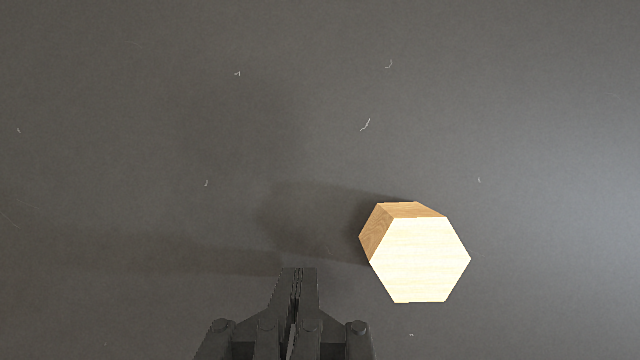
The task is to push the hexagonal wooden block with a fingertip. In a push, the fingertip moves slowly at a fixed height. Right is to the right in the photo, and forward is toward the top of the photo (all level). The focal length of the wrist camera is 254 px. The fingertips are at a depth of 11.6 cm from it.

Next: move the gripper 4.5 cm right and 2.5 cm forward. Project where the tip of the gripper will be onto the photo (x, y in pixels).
(399, 226)

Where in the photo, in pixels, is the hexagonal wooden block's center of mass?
(407, 246)

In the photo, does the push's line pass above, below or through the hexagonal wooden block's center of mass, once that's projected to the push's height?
Above it

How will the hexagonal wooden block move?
It slides, and turns clockwise by about 30° (seen from above).
